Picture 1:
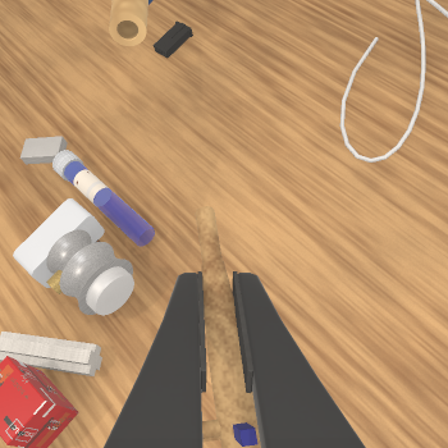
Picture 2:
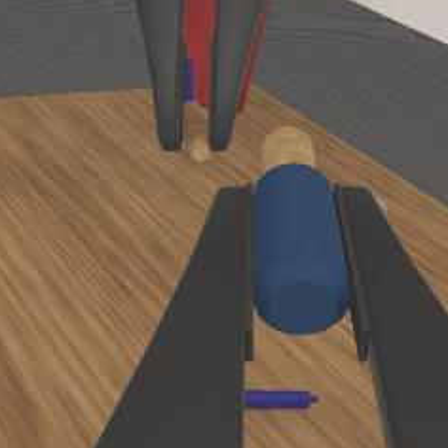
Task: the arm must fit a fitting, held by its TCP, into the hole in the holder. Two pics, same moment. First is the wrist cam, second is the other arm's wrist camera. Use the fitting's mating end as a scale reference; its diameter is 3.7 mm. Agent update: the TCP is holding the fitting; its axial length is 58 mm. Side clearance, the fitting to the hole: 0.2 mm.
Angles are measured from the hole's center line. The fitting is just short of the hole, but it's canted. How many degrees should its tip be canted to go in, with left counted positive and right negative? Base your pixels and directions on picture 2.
+8°
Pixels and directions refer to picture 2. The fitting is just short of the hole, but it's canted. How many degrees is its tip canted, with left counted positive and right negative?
-8°
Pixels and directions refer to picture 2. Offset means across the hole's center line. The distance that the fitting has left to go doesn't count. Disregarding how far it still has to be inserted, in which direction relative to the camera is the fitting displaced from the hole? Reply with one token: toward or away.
away
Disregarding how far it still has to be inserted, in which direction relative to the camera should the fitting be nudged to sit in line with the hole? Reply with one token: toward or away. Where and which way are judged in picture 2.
toward
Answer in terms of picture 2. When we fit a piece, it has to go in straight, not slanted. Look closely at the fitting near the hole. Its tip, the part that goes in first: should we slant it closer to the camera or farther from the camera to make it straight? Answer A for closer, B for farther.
B
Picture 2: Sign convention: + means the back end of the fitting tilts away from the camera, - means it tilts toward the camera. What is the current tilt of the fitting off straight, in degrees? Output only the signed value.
+15
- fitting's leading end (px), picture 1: (204, 209)
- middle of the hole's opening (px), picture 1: (127, 30)
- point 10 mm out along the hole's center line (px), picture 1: (124, 67)
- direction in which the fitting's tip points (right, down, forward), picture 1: [-0.13, -0.96, 0.25]
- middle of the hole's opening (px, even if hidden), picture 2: (287, 149)
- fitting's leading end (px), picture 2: (201, 153)
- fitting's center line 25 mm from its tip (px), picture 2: (192, 126)
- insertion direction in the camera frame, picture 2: [0.00, 0.49, -0.87]
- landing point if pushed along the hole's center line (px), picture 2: (190, 244)
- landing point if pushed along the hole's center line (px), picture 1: (202, 96)
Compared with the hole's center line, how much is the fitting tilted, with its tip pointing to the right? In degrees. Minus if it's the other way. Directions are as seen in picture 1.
-9
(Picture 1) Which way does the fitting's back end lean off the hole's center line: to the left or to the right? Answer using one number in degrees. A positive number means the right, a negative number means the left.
9
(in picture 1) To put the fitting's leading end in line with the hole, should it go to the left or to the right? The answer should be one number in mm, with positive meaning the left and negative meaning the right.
15.5
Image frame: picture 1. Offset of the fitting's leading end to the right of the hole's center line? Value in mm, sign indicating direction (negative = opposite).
15.5
